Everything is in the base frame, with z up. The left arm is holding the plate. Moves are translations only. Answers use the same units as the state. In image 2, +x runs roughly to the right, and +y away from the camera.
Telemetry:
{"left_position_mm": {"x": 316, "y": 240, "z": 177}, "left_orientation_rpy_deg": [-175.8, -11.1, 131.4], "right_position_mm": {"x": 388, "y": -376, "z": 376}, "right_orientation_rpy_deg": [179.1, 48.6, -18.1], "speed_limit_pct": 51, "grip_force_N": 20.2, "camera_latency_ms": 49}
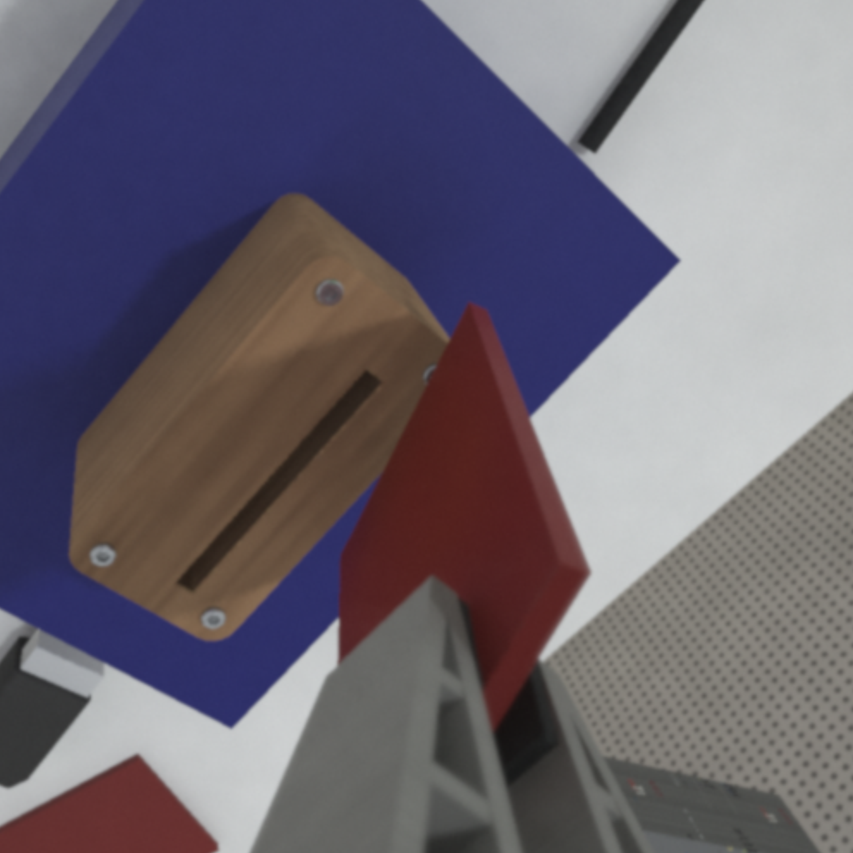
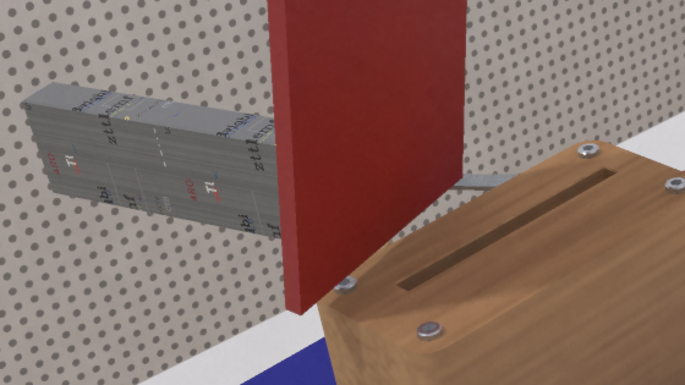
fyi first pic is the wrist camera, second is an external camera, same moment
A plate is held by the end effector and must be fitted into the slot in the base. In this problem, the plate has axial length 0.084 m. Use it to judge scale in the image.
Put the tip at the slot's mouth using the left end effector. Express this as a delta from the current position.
{"x": 24, "y": 6, "z": -4}
